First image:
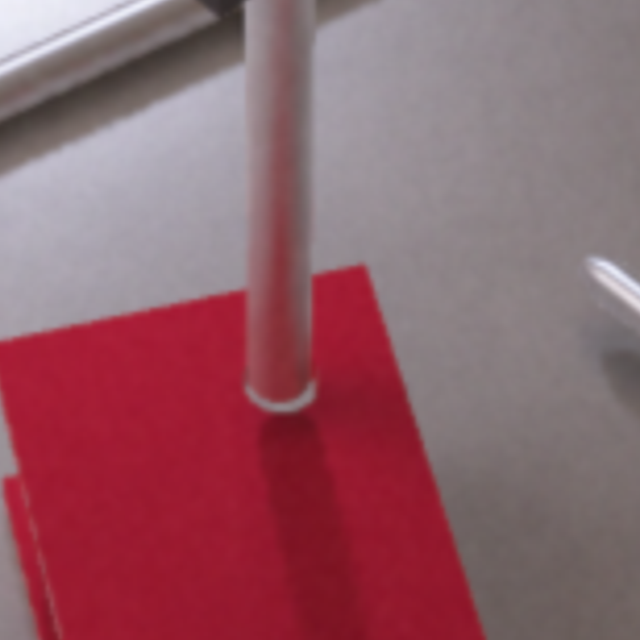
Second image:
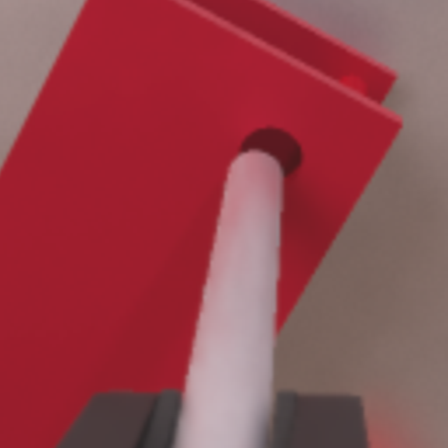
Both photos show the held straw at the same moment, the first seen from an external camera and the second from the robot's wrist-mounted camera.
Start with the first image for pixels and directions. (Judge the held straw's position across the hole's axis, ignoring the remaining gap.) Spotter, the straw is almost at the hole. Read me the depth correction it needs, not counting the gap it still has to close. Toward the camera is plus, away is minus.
-2 mm

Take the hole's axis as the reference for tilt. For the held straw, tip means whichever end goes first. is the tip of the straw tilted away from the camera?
no

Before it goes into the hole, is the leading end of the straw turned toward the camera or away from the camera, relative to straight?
toward
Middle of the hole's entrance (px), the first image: (281, 378)
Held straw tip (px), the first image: (279, 376)
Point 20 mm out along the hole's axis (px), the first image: (279, 282)
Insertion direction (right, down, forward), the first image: [0.04, 0.69, 0.72]
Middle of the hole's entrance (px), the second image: (270, 158)
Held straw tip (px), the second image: (255, 177)
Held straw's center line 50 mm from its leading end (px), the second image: (239, 307)
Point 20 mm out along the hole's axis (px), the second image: (260, 202)
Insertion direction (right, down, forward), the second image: [0.03, -0.30, 0.95]
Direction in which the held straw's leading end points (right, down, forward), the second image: [-0.01, -0.28, 0.96]
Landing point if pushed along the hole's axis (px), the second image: (257, 168)
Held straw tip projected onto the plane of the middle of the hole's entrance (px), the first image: (279, 395)

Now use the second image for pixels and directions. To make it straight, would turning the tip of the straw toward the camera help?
Yes

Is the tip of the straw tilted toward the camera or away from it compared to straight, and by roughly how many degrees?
Away from the camera, 2°
